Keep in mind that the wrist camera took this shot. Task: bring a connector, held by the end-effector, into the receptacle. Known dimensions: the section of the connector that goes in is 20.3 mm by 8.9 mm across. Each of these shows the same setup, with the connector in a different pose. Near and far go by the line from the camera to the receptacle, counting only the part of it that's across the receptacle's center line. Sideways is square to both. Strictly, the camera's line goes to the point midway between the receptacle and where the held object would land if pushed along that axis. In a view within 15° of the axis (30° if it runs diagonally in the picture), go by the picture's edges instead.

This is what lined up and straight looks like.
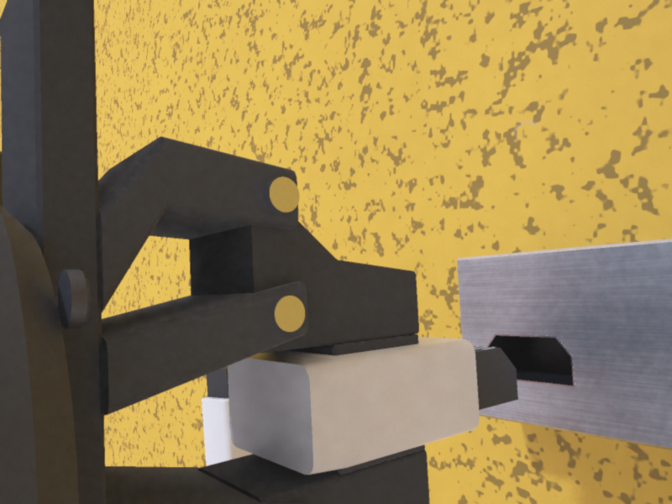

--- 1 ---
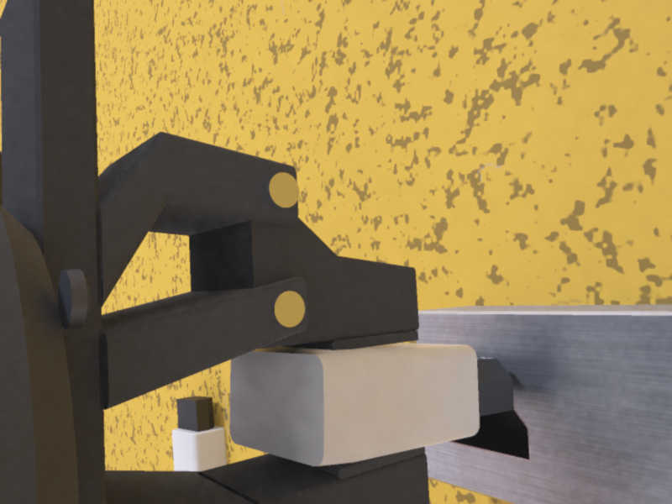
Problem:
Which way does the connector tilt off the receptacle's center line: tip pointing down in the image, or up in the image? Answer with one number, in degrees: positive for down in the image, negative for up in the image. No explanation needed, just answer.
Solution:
2.9
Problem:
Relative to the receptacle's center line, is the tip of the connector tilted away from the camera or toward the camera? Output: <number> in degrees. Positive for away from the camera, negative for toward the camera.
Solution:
4.7
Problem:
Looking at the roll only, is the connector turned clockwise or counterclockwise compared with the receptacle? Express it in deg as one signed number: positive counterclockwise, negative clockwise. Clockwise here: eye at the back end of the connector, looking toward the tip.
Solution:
1.2

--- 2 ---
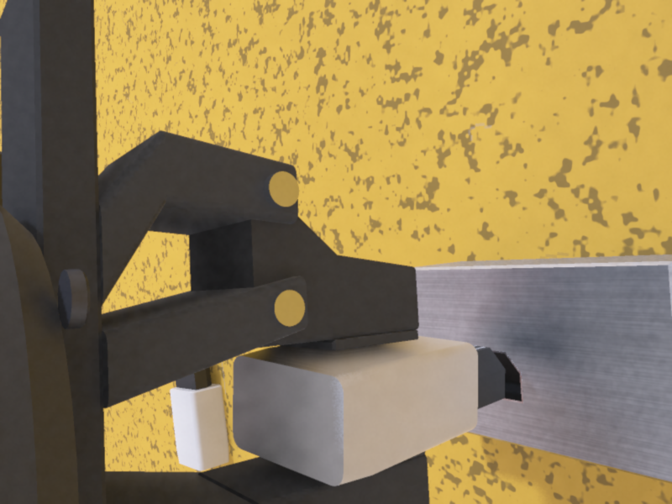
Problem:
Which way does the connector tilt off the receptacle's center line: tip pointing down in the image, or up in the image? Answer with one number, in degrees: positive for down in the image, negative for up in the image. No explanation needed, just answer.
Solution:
0.4
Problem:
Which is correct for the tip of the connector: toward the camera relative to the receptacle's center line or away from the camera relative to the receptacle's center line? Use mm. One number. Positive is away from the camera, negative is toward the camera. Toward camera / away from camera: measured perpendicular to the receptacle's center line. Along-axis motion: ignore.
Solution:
-3.9
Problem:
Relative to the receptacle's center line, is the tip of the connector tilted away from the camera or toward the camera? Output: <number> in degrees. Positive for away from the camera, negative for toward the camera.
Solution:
7.8
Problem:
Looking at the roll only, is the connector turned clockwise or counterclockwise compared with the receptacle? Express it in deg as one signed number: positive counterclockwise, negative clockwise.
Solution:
-3.3

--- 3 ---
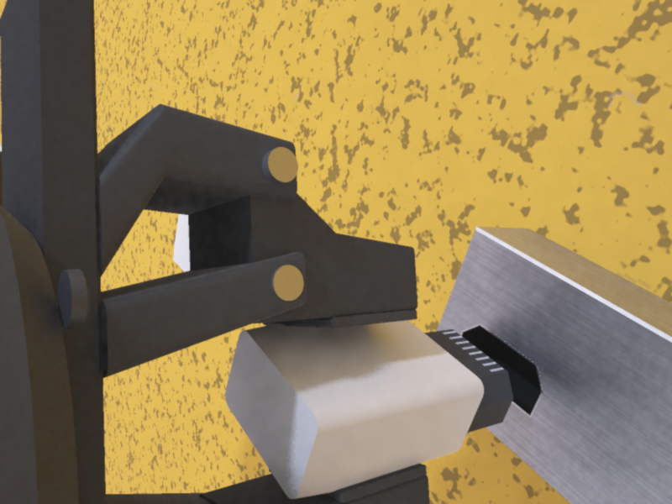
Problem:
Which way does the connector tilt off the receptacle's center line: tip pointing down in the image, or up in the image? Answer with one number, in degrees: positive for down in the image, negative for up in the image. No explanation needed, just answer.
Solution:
0.0
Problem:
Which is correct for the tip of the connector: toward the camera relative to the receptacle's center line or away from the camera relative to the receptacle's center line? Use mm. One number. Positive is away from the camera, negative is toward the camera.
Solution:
0.0
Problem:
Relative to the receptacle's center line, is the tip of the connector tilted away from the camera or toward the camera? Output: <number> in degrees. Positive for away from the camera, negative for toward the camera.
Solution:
0.0
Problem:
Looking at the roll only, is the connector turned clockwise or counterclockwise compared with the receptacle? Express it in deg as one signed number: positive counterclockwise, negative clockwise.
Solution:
0.0

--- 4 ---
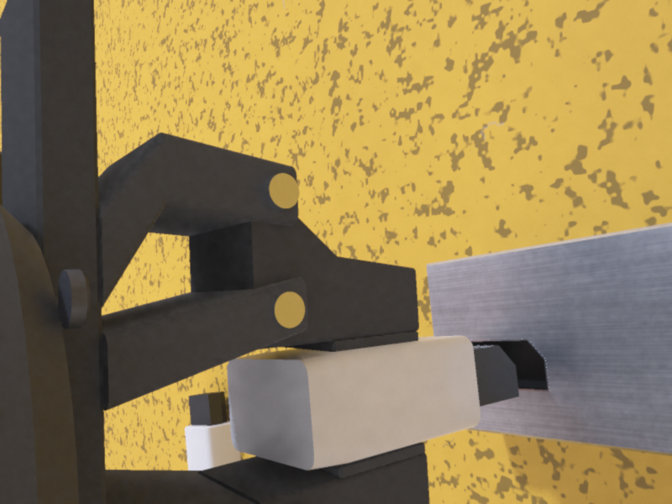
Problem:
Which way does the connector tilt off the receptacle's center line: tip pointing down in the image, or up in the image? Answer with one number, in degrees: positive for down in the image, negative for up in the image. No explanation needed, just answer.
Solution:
0.1
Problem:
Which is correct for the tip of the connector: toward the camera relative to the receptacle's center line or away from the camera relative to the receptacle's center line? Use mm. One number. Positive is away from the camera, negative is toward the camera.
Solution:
0.1
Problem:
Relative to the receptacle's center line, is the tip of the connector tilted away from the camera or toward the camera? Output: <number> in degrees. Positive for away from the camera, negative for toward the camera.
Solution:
0.0
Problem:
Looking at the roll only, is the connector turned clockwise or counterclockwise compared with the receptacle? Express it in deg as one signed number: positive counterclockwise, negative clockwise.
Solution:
0.0

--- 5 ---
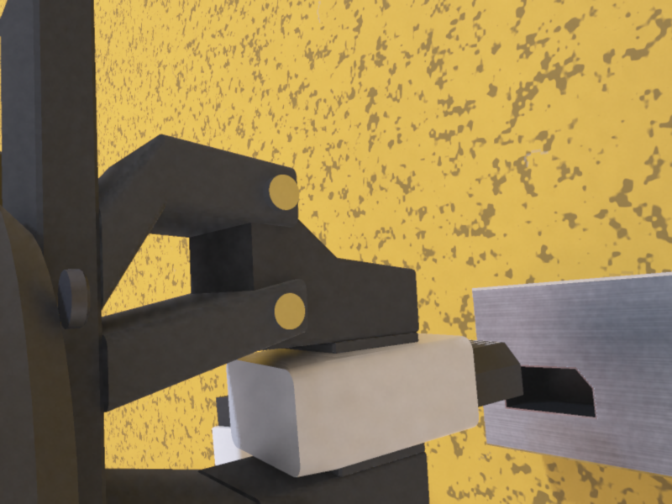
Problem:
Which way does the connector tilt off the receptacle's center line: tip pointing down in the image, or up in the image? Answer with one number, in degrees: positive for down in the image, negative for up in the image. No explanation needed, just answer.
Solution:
-0.9
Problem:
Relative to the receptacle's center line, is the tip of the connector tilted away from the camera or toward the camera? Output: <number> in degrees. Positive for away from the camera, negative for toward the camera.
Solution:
-5.1
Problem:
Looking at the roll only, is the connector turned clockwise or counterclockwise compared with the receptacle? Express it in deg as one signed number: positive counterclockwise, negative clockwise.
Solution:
-2.1

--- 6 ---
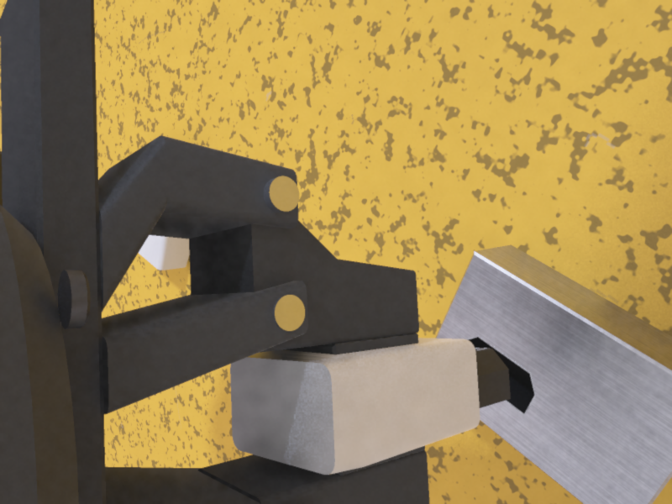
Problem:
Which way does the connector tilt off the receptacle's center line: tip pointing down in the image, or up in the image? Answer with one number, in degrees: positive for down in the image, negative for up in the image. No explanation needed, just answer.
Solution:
6.6
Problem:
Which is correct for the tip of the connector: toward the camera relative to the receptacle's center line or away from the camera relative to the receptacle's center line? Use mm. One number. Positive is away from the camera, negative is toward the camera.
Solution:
-8.9
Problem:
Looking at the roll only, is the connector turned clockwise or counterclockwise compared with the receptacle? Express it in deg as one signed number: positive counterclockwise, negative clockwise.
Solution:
34.1

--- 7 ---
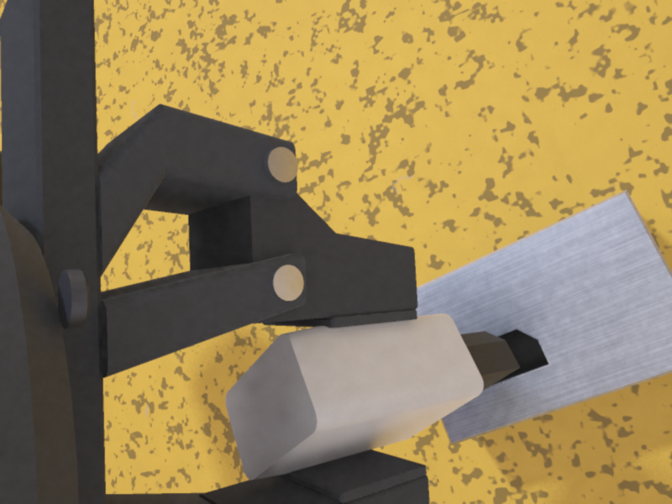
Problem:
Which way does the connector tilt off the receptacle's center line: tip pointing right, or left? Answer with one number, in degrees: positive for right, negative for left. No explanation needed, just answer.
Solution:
24.2
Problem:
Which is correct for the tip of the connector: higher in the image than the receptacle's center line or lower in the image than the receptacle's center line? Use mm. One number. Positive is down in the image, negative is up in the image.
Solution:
-0.1
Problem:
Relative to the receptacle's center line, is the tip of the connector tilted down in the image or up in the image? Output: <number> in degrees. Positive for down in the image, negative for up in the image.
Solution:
-3.1
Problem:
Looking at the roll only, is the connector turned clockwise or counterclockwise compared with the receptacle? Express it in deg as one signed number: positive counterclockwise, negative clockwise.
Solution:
8.5
